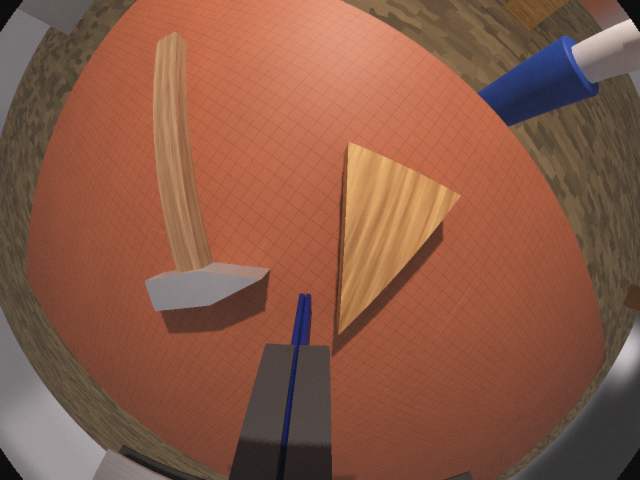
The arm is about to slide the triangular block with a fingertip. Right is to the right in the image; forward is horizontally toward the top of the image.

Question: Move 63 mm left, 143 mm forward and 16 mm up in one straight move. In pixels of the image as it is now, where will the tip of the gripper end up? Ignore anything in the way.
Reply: (207, 91)

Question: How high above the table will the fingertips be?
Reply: 24 mm

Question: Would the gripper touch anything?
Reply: No.

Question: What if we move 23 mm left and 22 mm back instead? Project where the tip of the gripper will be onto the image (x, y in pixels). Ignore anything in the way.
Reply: (274, 330)
